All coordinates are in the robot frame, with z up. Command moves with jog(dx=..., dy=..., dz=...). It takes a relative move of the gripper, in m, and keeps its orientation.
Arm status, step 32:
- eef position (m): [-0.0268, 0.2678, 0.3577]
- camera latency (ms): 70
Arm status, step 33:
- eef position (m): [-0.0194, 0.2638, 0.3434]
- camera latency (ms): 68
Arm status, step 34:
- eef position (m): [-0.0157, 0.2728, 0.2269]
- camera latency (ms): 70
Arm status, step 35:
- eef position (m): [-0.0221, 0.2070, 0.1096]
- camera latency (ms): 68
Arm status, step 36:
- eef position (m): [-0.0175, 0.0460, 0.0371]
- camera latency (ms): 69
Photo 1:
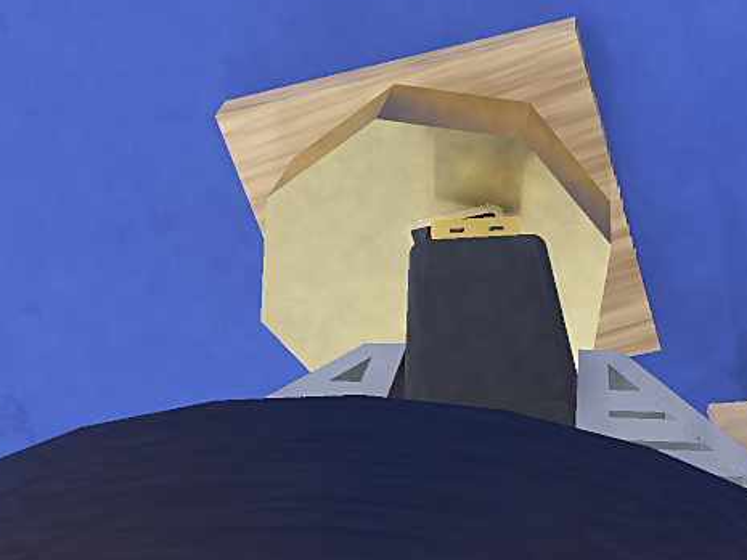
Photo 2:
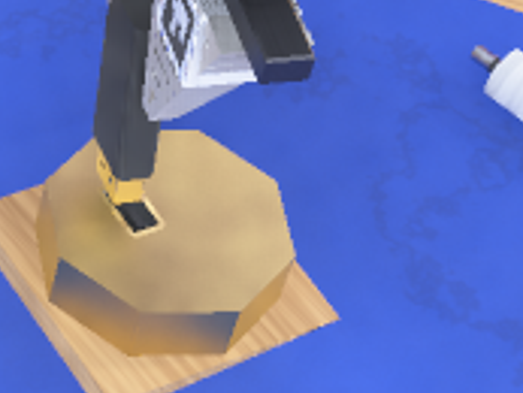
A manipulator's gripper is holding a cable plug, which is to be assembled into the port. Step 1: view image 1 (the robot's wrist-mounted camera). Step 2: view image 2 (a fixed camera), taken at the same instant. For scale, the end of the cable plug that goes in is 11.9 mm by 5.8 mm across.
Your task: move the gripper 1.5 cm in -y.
jog(dx=0.0000, dy=-0.0150, dz=0.0000)
